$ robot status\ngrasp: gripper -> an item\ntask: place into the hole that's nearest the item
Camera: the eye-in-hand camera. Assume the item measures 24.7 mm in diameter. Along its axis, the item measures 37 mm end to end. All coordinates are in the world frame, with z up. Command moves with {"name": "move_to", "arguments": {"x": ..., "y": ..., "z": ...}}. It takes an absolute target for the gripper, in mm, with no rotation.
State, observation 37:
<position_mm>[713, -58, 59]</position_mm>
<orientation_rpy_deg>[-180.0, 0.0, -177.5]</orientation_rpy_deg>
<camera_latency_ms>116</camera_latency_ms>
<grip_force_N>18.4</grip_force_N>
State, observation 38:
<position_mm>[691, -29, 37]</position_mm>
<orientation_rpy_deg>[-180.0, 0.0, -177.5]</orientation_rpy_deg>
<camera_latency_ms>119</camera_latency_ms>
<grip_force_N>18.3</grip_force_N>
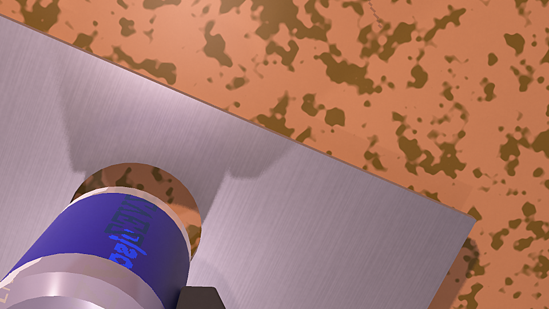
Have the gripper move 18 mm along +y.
{"name": "move_to", "arguments": {"x": 691, "y": -11, "z": 37}}
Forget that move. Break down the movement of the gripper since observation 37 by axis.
[-22, 29, -22]
